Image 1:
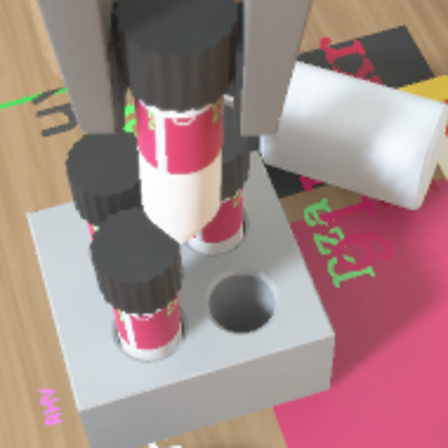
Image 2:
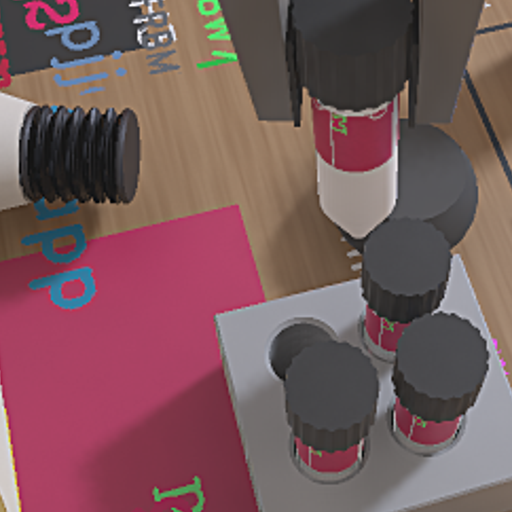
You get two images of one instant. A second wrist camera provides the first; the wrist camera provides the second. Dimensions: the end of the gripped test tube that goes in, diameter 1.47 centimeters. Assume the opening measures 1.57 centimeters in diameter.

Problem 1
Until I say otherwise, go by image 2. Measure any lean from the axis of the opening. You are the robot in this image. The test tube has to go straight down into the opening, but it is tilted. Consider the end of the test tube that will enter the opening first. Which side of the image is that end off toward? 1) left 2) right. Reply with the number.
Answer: 2
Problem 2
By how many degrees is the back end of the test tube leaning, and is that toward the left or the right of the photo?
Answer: 3°, toward the left.
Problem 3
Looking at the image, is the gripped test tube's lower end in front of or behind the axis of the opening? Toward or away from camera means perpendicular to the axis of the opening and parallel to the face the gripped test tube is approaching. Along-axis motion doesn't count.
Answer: Behind
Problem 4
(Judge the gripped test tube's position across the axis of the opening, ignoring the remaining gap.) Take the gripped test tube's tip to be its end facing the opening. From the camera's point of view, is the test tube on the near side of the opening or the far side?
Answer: The far side.
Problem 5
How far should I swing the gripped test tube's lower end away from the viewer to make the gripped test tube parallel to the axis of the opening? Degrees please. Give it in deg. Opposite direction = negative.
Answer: 2
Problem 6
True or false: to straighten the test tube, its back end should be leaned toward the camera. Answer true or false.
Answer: true
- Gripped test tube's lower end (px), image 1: (182, 234)
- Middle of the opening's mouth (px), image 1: (241, 300)
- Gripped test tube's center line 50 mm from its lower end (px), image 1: (178, 74)
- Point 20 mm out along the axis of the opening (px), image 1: (240, 256)
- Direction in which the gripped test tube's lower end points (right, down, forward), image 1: [0.01, 0.53, 0.85]
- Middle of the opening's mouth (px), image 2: (302, 352)
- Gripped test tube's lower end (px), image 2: (358, 230)
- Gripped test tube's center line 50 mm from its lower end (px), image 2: (354, 72)
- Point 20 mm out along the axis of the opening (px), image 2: (302, 316)
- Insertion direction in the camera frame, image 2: [-0.04, 0.51, 0.86]
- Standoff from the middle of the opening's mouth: 42.9 mm
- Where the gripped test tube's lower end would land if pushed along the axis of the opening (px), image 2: (352, 319)
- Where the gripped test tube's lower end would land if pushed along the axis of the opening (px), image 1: (193, 334)
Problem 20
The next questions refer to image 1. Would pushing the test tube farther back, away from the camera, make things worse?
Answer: No
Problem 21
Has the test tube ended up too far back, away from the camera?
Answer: No
